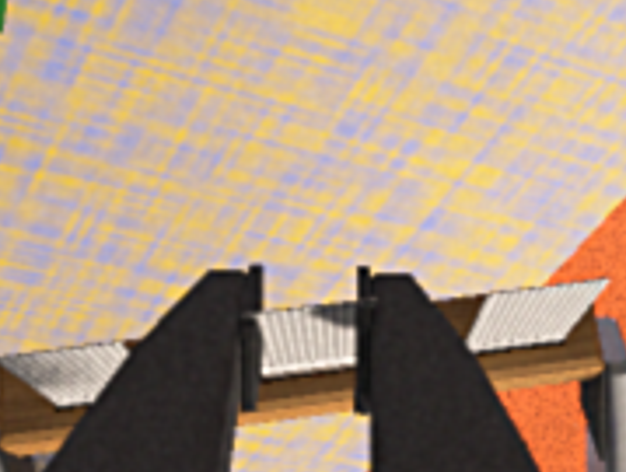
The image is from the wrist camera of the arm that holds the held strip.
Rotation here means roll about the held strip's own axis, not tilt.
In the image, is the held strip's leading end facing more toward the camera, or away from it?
away
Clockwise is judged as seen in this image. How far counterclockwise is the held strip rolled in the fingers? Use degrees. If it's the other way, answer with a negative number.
8.2
